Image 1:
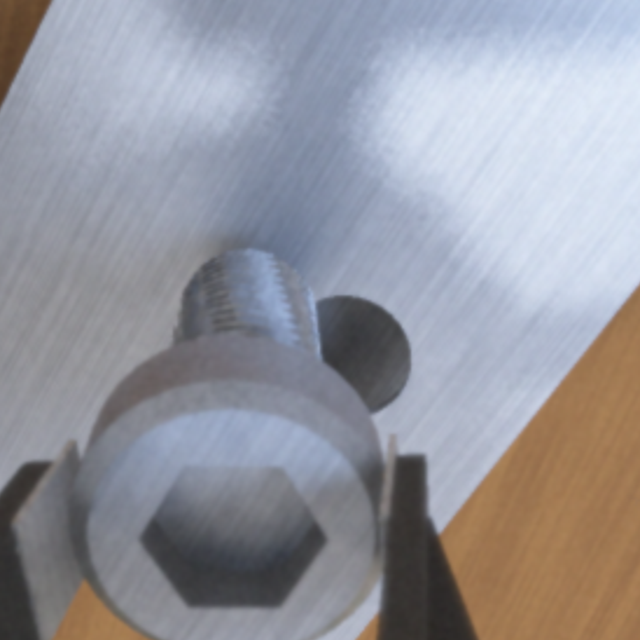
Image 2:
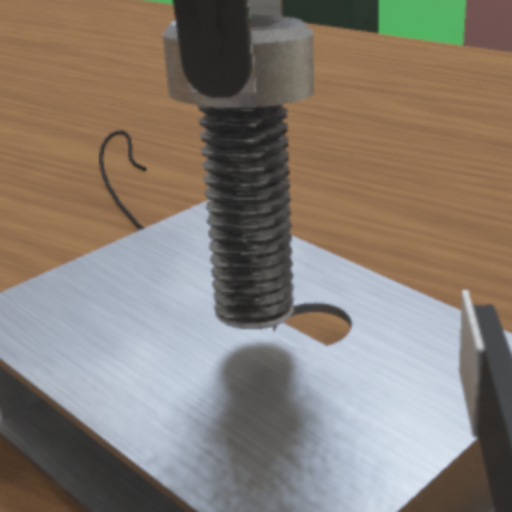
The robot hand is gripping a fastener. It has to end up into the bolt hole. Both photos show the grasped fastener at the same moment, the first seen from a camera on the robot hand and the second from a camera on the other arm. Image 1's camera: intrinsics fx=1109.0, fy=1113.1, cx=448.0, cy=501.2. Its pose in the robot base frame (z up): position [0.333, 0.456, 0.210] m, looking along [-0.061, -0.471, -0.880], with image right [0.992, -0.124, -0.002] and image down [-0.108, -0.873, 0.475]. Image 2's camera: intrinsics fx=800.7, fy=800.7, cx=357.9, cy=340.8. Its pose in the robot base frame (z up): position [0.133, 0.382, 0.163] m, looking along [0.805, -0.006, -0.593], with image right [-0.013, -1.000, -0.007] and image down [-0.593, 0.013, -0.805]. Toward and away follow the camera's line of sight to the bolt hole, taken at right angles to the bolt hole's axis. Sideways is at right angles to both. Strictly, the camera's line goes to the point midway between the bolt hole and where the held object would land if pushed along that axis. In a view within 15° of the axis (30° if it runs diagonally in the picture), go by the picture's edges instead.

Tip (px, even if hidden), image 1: (248, 312)
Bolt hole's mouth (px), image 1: (346, 358)
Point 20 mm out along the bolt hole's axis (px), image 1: (335, 408)
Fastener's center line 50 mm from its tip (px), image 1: (239, 461)
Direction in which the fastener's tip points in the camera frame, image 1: [-0.14, -0.47, 0.87]
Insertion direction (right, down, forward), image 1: [0.00, -0.48, 0.88]
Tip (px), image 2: (254, 312)
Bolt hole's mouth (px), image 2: (312, 324)
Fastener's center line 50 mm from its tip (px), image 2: (242, 105)
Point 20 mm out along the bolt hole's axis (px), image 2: (309, 259)
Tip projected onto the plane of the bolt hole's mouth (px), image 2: (258, 350)
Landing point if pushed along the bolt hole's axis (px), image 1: (260, 287)
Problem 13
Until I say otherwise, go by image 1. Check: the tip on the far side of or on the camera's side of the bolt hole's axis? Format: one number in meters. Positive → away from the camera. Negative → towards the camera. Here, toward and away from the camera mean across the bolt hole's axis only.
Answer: -0.0063
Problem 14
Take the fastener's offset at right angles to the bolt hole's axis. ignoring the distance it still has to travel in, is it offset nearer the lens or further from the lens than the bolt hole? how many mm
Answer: nearer the lens, 6.3 mm
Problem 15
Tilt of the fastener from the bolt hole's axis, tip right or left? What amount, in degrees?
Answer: Left, 7 degrees
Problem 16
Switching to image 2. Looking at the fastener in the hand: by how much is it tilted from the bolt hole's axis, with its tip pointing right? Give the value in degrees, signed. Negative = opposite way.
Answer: -2
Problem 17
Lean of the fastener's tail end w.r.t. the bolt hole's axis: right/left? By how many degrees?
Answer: Right, 2 degrees
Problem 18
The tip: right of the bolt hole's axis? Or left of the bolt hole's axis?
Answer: Left
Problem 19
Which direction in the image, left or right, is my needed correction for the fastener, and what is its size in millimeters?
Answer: Right, 14.5 mm
